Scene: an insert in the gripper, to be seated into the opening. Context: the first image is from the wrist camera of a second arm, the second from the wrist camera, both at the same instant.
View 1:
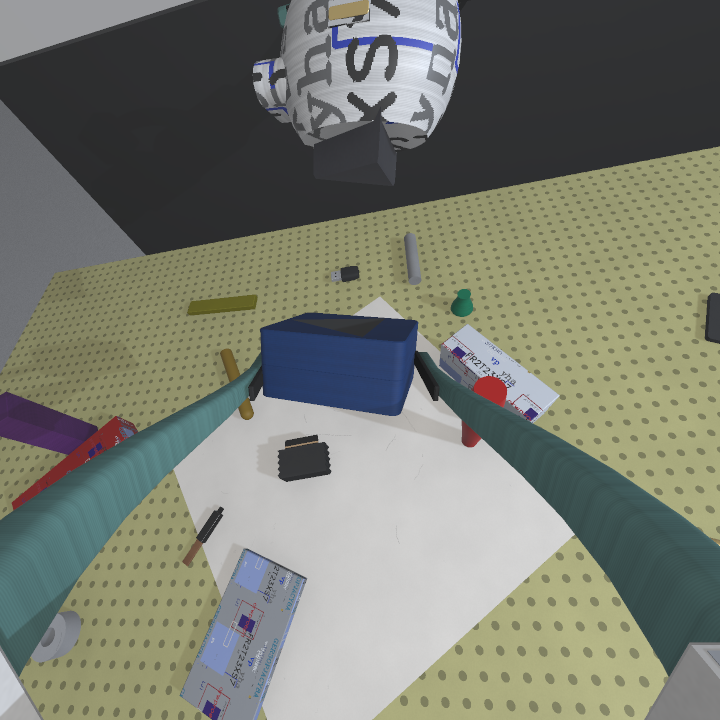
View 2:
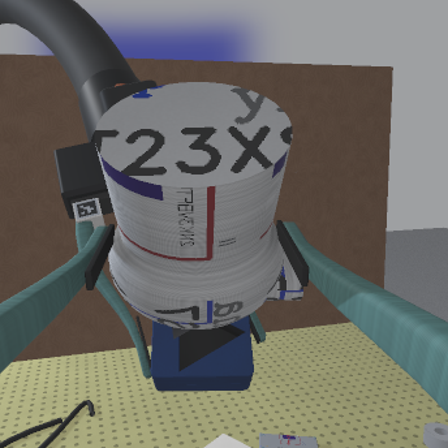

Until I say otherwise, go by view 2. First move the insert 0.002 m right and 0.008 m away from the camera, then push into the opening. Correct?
Yes. It's already straight, so go ahead.
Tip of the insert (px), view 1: (361, 176)
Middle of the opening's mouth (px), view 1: (346, 324)
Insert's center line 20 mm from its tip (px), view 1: (364, 110)
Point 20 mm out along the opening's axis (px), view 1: (347, 268)
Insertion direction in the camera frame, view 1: [-0.03, 0.96, 0.28]
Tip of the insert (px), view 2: (196, 301)
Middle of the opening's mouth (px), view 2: (201, 332)
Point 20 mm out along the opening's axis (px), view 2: (201, 315)
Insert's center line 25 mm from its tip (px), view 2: (196, 271)
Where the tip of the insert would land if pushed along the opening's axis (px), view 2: (198, 348)
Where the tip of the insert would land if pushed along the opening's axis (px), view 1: (356, 321)
